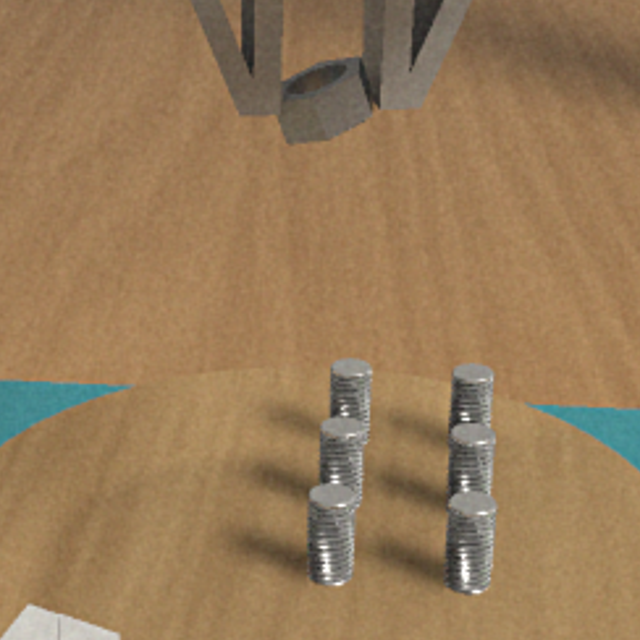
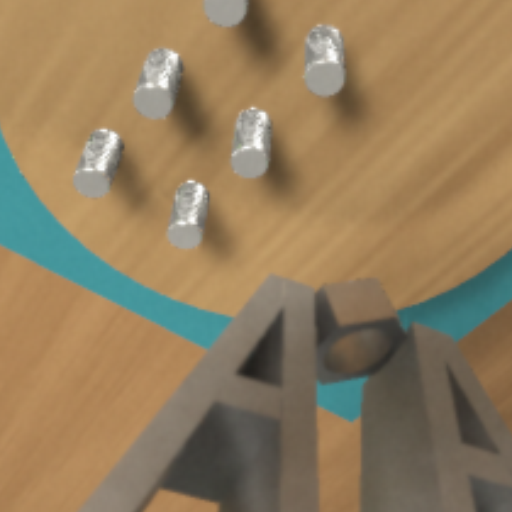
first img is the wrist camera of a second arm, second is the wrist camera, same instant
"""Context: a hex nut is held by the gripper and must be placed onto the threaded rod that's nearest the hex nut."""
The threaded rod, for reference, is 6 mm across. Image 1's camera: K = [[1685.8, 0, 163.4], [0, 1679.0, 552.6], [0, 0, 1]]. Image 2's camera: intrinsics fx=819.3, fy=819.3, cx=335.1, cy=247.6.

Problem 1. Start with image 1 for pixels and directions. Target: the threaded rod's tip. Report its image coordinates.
[332, 494]
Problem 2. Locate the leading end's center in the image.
[331, 122]
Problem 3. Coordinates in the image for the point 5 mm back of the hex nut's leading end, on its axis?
[316, 80]
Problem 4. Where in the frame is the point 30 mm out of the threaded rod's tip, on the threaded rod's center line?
[339, 264]
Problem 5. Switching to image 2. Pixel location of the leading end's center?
[340, 310]
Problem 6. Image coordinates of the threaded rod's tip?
[324, 79]
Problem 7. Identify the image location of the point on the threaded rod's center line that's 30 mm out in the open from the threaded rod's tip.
[324, 207]
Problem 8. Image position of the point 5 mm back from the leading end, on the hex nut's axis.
[357, 351]
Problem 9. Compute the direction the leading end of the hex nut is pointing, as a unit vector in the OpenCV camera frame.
[-0.32, -0.73, 0.61]
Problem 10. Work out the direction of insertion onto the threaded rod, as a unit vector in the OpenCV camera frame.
[-0.01, -0.65, 0.76]
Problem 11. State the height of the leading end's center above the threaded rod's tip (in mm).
46.6 mm
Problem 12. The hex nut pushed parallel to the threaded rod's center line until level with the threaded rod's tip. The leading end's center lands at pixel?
[335, 79]
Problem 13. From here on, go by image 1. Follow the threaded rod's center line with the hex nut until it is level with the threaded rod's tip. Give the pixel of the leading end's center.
[321, 497]
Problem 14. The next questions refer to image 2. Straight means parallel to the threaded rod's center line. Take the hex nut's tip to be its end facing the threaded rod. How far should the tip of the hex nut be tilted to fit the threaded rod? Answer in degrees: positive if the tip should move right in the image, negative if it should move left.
+18°
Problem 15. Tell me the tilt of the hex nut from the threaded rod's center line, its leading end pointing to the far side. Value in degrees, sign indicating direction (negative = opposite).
-10
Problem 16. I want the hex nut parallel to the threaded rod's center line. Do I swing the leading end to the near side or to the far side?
Far side
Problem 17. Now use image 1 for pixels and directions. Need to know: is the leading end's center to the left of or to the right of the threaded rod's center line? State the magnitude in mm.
Left, 1.3 mm
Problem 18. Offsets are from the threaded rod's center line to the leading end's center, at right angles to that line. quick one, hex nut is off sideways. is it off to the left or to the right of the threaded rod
to the left
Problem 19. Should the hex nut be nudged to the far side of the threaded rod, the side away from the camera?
Yes
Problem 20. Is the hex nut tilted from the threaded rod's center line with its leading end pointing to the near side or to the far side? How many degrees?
Far side, 3 degrees
